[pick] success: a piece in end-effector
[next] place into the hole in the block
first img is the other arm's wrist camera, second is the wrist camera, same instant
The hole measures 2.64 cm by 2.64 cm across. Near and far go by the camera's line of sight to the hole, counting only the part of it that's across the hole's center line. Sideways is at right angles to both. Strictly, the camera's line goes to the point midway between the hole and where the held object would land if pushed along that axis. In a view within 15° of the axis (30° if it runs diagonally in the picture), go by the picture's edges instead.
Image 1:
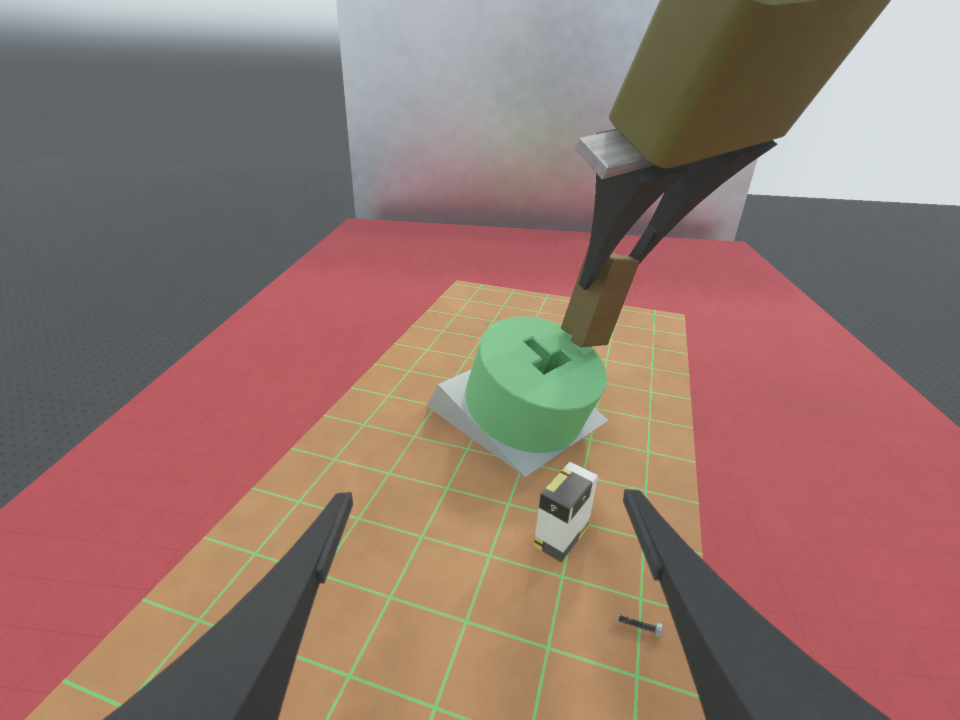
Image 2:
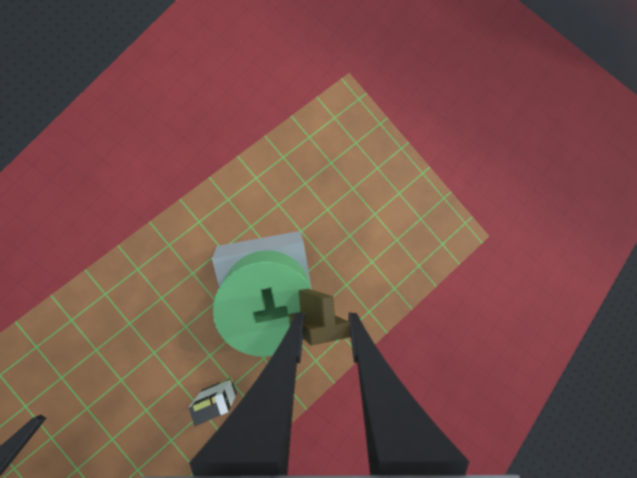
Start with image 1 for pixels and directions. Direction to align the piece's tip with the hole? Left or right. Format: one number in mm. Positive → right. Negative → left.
-16.0

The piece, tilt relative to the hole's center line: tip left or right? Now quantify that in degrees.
5 degrees right

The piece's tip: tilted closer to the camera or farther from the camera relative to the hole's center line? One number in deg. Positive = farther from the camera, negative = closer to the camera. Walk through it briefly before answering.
If it were straight, the piece would be seen about 55° from end-on
It's seen about 72° from end-on
Its back end leans 72 - 55 = 17° farther from the camera, so its tip points closer to the camera
Answer: -17

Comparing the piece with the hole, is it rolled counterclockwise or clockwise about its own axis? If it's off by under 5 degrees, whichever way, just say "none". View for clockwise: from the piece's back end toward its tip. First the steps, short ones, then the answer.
Across its tip, its midline runs from (564, 329) to (593, 346)
Matched to the hole, that would run from (563, 329) to (595, 346)
So it's rolled about 7° clockwise
Answer: Clockwise

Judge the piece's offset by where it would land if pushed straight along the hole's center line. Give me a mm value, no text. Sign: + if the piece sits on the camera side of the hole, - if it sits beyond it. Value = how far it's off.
-21.8

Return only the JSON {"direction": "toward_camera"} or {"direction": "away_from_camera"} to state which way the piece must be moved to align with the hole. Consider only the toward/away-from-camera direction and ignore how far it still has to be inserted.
{"direction": "toward_camera"}
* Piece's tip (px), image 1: (579, 337)
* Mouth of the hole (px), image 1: (543, 352)
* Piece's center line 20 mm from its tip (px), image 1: (589, 307)
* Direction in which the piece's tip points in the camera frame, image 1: [-0.25, 0.88, 0.40]
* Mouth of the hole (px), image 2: (269, 305)
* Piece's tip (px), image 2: (304, 305)
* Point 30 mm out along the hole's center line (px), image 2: (267, 323)
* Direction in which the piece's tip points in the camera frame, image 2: [-0.33, 0.07, 0.94]
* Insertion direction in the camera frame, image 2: [-0.15, -0.19, 0.97]
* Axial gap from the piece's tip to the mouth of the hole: 4.9 mm
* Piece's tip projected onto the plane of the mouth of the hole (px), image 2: (303, 303)
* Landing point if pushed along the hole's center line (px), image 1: (576, 343)

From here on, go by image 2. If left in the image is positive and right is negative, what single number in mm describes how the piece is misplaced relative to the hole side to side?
-27.0 mm

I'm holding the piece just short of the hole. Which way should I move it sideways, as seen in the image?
Left.

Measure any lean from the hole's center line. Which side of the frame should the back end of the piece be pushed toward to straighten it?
Left

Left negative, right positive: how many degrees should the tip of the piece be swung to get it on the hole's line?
12°
